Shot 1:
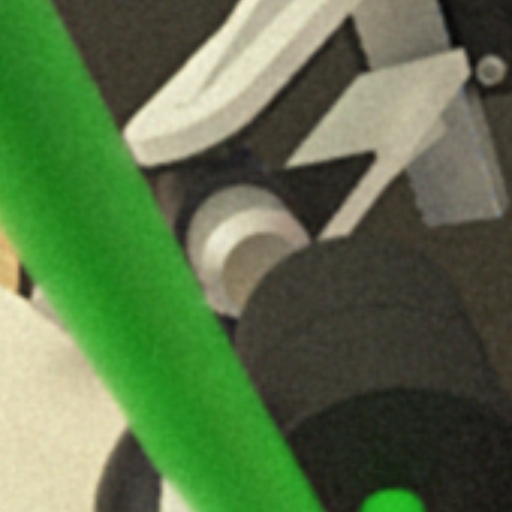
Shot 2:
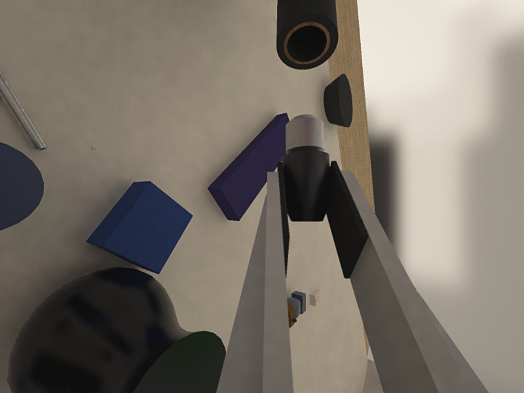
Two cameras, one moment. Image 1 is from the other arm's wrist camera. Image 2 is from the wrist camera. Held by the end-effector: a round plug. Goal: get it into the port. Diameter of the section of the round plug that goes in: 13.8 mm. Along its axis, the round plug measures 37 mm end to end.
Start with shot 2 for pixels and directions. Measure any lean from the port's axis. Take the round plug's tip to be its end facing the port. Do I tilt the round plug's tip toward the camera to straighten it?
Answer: No.
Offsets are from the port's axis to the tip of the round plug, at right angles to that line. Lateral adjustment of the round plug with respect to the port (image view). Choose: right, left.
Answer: Right
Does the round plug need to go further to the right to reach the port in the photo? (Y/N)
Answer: Y
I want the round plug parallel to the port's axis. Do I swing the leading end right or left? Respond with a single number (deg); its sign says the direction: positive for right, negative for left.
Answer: 0
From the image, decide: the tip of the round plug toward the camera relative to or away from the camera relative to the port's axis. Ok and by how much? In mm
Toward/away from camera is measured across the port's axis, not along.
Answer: Away, 8.0 mm
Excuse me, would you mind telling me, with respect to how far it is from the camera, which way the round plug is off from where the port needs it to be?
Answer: Too far from the camera
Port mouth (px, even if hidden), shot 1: x=349, y=345
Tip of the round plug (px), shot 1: x=261, y=271
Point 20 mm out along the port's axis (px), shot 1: x=330, y=264
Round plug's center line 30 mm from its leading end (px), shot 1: x=214, y=199
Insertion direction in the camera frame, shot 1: [0.00, 0.58, -0.81]
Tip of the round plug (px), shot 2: x=304, y=120
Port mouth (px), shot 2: x=306, y=45
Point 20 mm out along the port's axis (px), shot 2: x=307, y=90
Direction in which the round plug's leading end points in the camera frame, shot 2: [0.00, -1.00, 0.10]
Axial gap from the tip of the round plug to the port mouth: 26.3 mm
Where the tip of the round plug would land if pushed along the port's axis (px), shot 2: x=303, y=63
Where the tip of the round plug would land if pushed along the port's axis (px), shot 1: x=272, y=378
